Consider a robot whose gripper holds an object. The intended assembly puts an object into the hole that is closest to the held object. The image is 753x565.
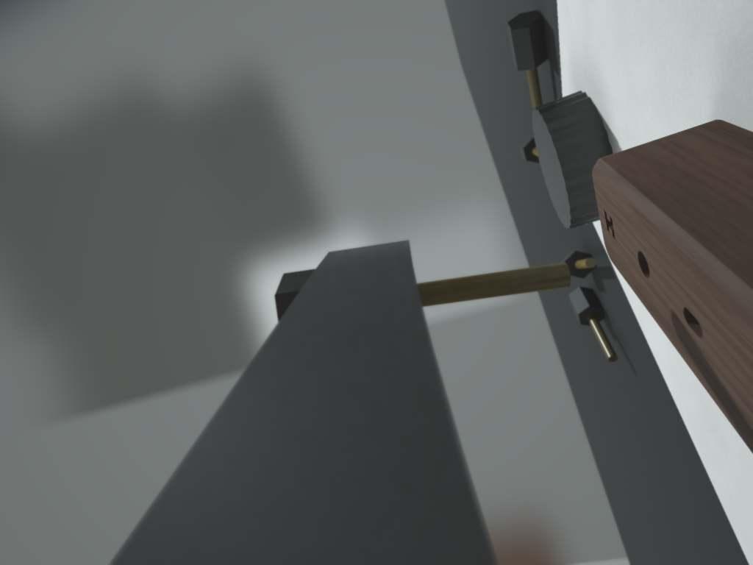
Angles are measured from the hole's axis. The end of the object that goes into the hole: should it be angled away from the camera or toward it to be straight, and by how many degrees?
Toward the camera, 10°
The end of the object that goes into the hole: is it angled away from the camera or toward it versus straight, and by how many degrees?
Away from the camera, 10°
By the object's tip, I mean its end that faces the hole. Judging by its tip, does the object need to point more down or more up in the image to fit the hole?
up
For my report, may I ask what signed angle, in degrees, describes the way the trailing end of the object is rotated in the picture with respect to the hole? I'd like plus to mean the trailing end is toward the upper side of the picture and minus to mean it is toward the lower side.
+8°
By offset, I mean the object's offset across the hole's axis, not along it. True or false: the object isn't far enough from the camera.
False
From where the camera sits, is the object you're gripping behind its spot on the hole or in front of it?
Behind
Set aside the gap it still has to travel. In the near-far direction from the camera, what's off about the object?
It's too far from the camera.
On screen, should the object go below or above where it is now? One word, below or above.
below
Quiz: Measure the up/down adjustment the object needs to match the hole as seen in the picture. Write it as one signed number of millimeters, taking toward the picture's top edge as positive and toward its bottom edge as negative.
-2.2 mm
